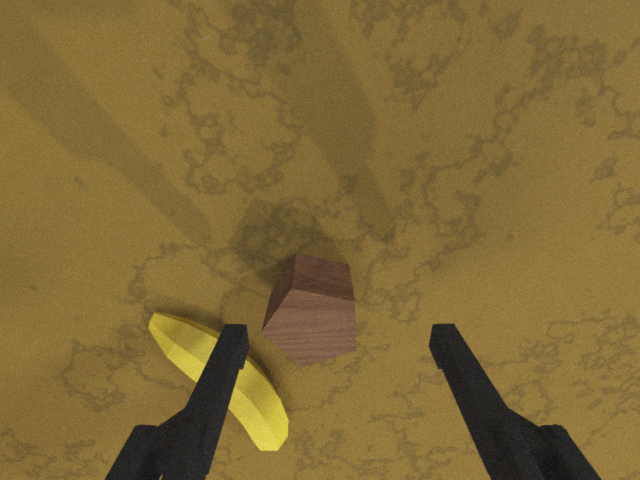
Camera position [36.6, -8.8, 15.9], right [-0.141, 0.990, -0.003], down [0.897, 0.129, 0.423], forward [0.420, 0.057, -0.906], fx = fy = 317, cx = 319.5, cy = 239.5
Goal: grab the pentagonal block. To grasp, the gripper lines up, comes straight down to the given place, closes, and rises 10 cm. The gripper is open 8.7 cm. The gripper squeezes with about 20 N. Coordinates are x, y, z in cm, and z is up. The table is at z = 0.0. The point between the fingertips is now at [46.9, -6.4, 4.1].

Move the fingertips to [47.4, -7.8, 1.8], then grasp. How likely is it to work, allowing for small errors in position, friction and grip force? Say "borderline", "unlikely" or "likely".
likely

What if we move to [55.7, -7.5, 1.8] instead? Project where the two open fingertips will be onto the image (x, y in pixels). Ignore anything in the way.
[232, 412] and [364, 412]

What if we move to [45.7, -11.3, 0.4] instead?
[175, 264] and [331, 263]
